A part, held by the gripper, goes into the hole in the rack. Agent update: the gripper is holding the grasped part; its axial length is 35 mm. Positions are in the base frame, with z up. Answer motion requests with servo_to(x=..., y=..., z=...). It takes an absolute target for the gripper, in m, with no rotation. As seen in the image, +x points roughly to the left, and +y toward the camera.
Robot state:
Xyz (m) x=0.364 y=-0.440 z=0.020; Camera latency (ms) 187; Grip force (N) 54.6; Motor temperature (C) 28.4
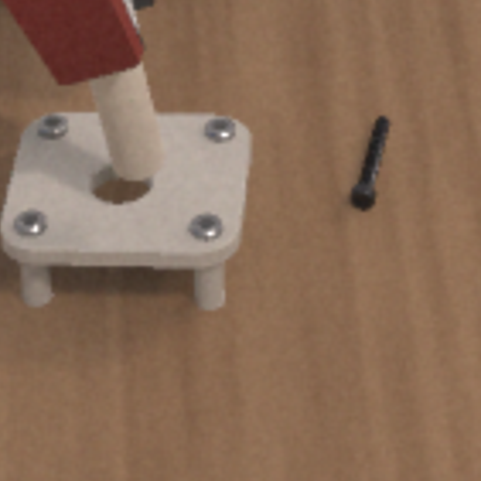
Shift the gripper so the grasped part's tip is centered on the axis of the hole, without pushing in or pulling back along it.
servo_to(x=0.368, y=-0.447, z=0.020)
